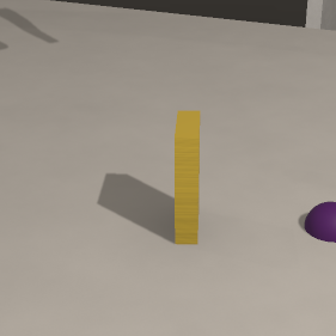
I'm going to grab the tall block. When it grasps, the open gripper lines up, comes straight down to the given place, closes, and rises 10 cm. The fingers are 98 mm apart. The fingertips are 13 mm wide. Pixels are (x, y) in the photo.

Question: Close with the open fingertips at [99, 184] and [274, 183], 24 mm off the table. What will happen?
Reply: It's held firmly, and lifts cleanly.
